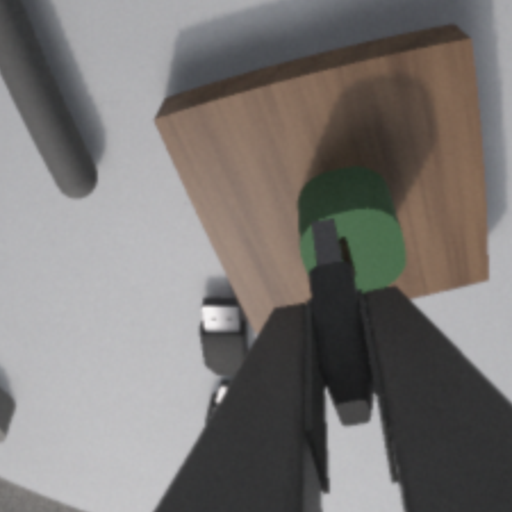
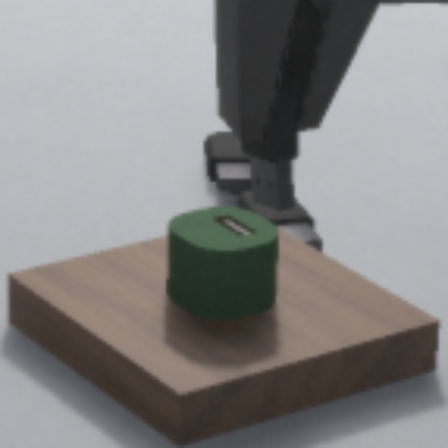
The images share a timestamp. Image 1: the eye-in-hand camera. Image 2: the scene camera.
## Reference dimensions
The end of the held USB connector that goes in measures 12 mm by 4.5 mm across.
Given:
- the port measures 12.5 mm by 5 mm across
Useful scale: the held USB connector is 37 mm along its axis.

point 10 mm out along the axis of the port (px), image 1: (345, 289)
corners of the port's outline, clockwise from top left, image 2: (211, 218), (228, 214), (258, 232), (240, 236)
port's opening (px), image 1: (341, 259)
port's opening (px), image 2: (234, 225)
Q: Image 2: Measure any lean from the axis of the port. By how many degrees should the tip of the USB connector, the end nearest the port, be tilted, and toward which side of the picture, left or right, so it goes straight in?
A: 5.8° to the left
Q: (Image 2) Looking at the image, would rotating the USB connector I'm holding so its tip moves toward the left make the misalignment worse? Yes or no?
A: No
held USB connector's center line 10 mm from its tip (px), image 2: (271, 163)
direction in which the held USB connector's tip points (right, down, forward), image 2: [0.06, 0.97, 0.25]
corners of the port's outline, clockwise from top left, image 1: (324, 241), (346, 236), (357, 275), (336, 280)
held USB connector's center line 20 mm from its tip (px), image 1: (340, 325)
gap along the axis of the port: 10 mm
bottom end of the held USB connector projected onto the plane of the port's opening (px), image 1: (323, 209)
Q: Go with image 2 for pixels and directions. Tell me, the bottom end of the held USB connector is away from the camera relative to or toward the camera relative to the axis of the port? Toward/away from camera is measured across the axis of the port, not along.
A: toward
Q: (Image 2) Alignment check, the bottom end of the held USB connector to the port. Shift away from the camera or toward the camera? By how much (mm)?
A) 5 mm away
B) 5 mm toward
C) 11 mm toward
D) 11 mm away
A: D
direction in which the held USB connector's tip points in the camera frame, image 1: [-0.10, -0.73, 0.67]
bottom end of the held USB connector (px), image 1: (327, 239)
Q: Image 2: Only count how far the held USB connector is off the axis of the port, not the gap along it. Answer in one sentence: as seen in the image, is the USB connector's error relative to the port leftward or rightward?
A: Its error is rightward.
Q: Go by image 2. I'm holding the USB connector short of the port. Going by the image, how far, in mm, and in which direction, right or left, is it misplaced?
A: 9 mm, right
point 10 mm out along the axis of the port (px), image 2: (235, 186)
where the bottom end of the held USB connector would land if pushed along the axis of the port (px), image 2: (272, 245)
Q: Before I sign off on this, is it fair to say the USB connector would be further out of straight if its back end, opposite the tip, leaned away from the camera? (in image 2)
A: Yes
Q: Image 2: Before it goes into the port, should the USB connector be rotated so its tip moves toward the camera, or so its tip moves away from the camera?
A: It should be rotated so its tip moves away from the camera.
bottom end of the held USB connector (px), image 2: (273, 205)
